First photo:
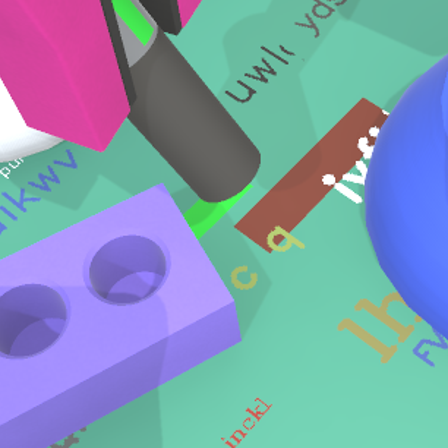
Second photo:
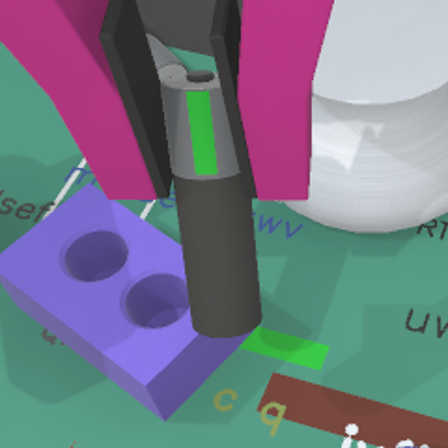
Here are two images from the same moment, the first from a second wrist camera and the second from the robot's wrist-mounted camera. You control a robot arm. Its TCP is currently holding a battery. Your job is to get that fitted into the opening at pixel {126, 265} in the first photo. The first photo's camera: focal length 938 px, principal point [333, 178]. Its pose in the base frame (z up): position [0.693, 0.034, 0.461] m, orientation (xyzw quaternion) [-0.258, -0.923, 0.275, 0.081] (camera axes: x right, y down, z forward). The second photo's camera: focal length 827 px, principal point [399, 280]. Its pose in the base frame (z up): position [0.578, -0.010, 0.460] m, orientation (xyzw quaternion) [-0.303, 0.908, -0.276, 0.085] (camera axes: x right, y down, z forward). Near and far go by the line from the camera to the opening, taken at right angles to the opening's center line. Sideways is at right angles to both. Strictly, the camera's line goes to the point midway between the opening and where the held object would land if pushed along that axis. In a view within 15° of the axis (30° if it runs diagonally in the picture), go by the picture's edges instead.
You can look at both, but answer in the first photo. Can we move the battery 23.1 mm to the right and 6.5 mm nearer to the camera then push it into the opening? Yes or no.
No. That move goes the wrong way. Tilt the battery's upper end 23.5° to the right and 19.4° nearer to the camera, pivoting on its tip. Move the battery 23.1 mm to the left and 6.5 mm nearer to the camera. Then push it straight in.

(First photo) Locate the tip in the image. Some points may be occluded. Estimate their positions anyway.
[229, 174]

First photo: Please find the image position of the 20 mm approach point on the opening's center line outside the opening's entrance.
[106, 212]

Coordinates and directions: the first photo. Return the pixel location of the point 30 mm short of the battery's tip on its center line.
[134, 63]

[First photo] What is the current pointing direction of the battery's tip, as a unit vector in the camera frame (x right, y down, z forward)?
[0.46, 0.62, 0.63]

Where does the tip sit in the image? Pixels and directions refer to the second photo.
[227, 322]

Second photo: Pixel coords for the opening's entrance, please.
[157, 297]

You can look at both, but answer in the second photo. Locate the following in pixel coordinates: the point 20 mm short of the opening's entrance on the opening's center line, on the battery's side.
[135, 246]

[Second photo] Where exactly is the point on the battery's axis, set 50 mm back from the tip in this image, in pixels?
[200, 79]

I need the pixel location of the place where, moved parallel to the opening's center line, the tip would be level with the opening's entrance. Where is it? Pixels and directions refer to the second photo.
[236, 351]

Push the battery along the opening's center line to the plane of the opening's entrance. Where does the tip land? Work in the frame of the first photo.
[234, 208]
